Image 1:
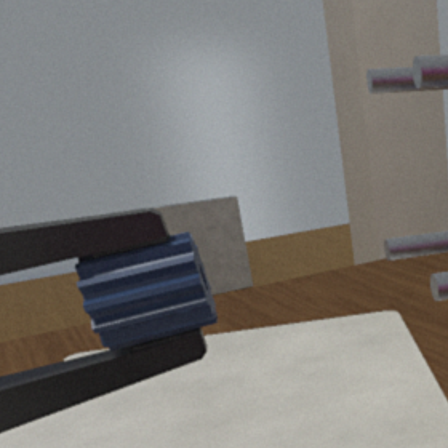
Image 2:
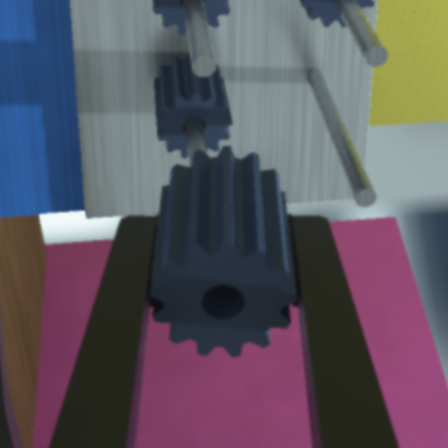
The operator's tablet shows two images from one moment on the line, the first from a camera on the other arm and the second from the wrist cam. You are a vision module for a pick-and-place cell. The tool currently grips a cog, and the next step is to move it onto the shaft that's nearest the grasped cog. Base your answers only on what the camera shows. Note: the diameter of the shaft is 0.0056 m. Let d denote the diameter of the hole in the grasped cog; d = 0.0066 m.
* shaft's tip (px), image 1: (386, 249)
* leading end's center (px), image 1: (203, 277)
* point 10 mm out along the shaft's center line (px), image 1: (348, 254)
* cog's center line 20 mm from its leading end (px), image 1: (112, 299)
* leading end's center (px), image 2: (223, 198)
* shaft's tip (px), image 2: (204, 66)
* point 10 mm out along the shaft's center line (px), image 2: (208, 89)
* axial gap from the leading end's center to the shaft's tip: 44.5 mm
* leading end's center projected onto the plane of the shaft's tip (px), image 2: (201, 69)
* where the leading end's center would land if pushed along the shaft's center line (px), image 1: (387, 252)

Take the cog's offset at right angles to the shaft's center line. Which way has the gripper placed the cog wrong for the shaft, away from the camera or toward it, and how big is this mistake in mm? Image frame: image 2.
Away from the camera, 0.6 mm.

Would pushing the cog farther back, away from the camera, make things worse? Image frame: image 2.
Yes

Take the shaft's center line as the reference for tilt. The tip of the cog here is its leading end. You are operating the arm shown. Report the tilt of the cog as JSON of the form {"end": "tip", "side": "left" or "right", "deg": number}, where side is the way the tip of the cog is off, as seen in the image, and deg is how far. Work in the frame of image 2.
{"end": "tip", "side": "right", "deg": 6}

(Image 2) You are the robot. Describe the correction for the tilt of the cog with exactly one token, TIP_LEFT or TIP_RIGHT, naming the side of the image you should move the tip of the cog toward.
TIP_LEFT

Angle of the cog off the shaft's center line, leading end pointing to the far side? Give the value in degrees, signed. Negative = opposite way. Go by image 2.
1
